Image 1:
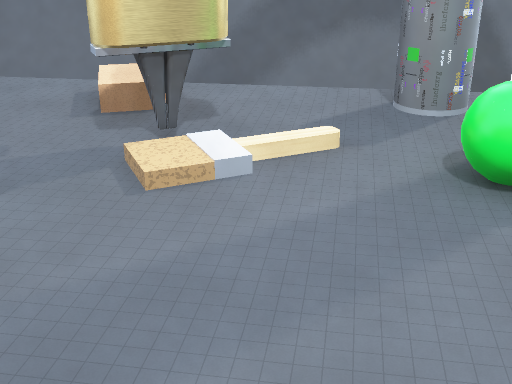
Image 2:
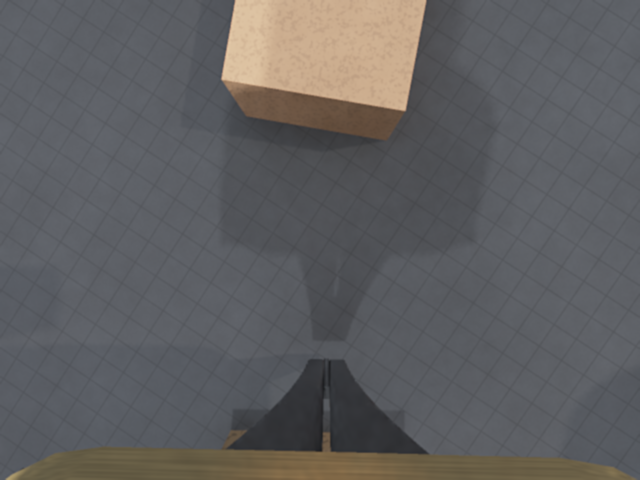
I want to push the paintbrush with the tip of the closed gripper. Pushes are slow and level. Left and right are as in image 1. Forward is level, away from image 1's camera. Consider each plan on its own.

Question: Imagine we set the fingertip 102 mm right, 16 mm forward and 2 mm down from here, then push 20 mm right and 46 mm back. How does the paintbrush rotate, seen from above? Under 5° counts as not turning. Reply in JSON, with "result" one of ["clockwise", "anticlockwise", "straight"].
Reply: {"result": "clockwise"}

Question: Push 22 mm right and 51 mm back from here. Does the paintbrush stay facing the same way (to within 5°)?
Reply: No.

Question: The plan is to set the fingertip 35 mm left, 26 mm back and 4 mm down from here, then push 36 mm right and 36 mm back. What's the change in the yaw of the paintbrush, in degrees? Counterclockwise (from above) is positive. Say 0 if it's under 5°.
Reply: 15
